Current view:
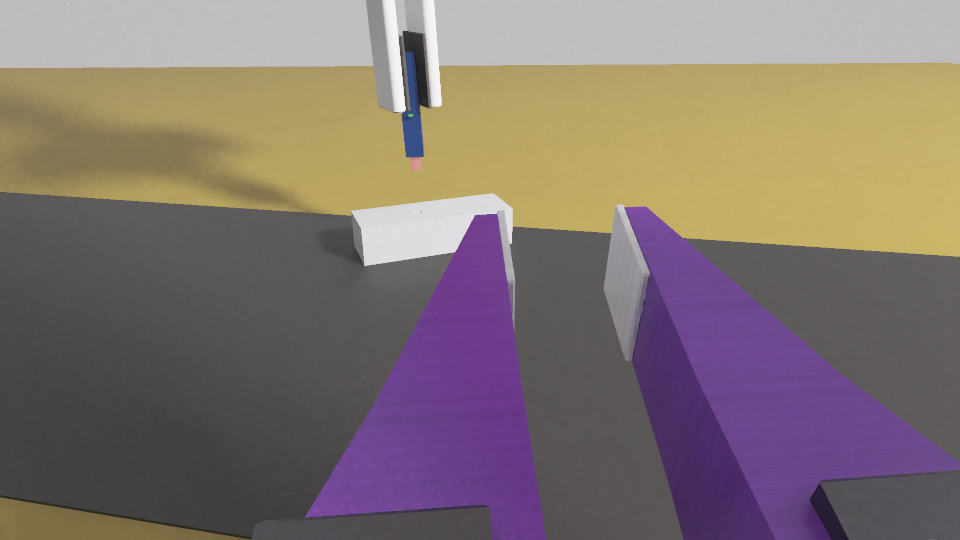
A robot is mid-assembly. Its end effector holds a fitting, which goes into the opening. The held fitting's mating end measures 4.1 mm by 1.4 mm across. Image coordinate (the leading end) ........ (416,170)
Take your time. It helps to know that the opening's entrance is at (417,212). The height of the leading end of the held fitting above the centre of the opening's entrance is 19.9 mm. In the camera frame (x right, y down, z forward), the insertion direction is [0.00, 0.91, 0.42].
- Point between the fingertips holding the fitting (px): (409,106)
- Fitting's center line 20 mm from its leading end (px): (412,124)
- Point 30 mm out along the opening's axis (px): (413,147)
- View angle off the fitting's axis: 73.8°
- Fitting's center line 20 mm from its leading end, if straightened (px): (414,124)
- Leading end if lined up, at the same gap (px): (414,169)
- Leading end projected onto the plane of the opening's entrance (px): (418,212)

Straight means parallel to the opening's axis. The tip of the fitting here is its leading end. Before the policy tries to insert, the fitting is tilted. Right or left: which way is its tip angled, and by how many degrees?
Right, 2.3 degrees

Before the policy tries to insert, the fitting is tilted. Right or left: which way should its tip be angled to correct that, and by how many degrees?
Left, 2.3 degrees

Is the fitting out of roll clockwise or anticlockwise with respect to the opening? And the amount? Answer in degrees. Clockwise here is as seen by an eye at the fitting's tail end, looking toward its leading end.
Hard to tell from this view: somewhere between 49.0° clockwise and 1.0° anticlockwise. A closer look or another angle would help.

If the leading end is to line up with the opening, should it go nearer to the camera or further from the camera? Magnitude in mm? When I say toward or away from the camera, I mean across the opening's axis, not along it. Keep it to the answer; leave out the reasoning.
1 mm further

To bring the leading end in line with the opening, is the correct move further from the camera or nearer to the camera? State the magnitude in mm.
1 mm further

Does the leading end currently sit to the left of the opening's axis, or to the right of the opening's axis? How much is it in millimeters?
1 mm right

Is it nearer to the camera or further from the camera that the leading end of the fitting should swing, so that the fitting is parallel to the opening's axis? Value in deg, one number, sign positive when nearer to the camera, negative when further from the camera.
0.4

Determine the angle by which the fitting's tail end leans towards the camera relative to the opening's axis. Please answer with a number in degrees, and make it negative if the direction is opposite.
0.4
